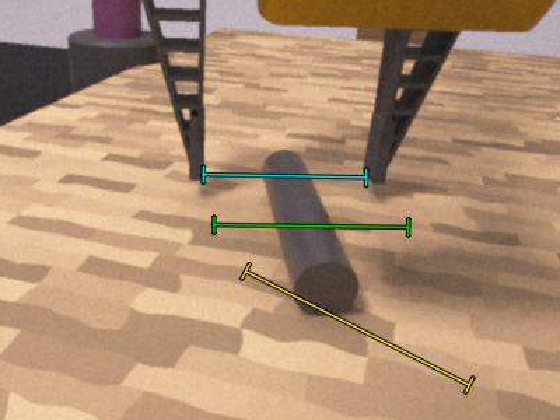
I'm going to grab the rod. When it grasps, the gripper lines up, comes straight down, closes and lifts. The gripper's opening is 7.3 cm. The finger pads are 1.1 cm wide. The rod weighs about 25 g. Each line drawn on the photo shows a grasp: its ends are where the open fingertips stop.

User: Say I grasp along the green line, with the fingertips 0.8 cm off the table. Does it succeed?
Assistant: Yes.
